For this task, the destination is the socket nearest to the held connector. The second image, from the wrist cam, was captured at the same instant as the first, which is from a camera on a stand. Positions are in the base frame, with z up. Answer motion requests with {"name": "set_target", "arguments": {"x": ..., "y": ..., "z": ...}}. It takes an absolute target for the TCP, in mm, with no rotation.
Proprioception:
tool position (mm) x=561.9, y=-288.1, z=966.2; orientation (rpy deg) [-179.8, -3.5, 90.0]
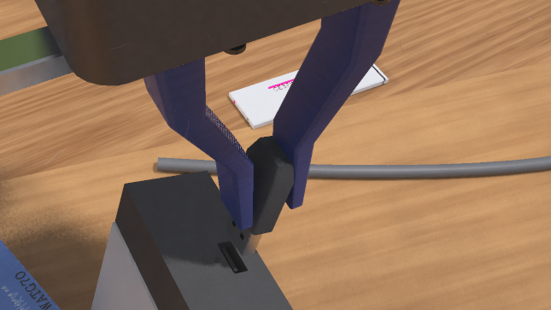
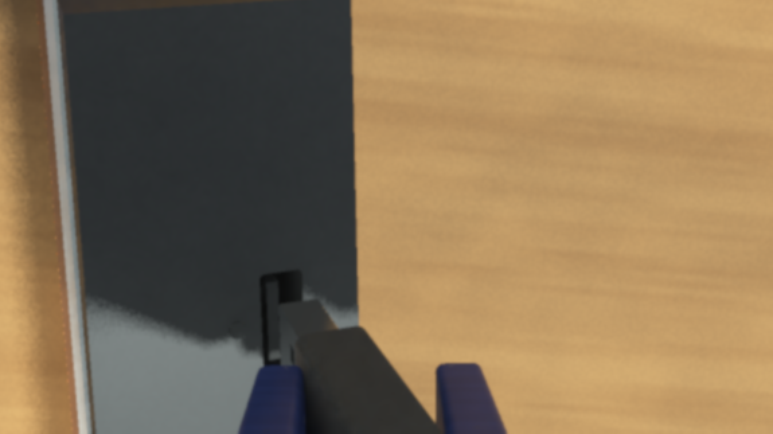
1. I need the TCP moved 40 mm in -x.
{"name": "set_target", "arguments": {"x": 521.9, "y": -288.1, "z": 966.2}}
